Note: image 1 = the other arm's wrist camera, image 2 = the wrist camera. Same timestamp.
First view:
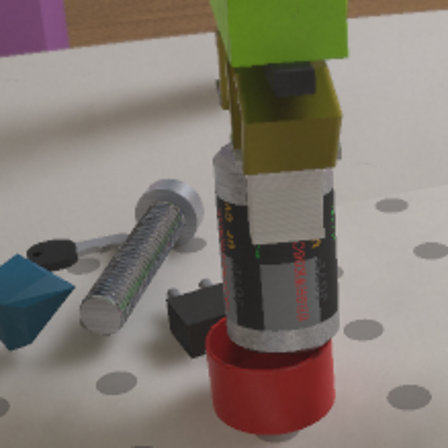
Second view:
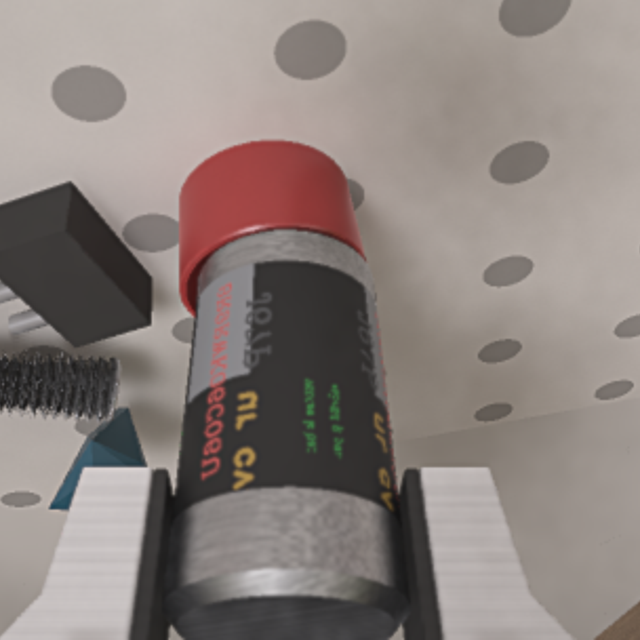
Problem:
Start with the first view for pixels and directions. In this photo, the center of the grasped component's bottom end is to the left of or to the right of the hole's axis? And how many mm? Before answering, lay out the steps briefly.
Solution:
Leading end at [283, 332], hole at [268, 336]
Gap along the axis ≈ 1.8 mm
Pushed straight in, it lands at [284, 338]
Its miss has a component of 16.0 px right
Scale that way ≈ 3.43 px/mm
Offset = 16.0 / 3.43 = 4.7 mm
=> 4.7 mm right

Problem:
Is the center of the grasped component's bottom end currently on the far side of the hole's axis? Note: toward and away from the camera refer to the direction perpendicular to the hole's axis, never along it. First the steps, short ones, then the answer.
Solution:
The first view: leading end at [283, 332], hole at [268, 336]
The second view: leading end at [286, 279], hole at [275, 286]
Let g be the gap along the axis, d the offset away from the first view's camera, and s the offset to the right in the first view
s ≈ 4.7 mm
In the first view it looks 0.6 mm out along the axis: 0.84 g + 0.54 d = 0.6
In the second view it looks 2.3 mm across the axis (right is positive): -0.99 d + 0.13 s = 2.3
Solving: g = 1.8 mm, d = -1.7 mm
=> No

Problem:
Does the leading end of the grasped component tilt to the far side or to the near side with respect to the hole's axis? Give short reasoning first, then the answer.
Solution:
Leading end at [283, 332]
20 mm back along its center line: [279, 269]
If it were straight, that would be at [278, 273]
The difference has a component of 4.0 px to the far side
At about 1.72 px/mm, that's 4.0 / 1.72 = 2.3 mm
Its tail end leans asin(2.3 / 20) = 7° that way, so its leading end points to the near side
=> Near side
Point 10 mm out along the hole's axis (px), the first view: [265, 307]
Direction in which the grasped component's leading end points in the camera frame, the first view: [0.05, 0.94, 0.34]
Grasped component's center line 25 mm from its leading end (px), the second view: [286, 404]
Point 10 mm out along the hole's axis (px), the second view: [280, 331]
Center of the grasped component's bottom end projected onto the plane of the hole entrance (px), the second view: [285, 271]

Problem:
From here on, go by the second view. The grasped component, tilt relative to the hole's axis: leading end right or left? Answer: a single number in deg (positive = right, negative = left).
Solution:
6

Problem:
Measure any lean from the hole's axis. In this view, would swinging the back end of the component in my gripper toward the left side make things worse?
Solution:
Yes

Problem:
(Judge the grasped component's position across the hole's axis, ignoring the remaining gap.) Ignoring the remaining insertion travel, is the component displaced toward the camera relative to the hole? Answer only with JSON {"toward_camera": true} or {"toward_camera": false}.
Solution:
{"toward_camera": true}

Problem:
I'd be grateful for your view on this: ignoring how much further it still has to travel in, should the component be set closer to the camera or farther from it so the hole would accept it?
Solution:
farther
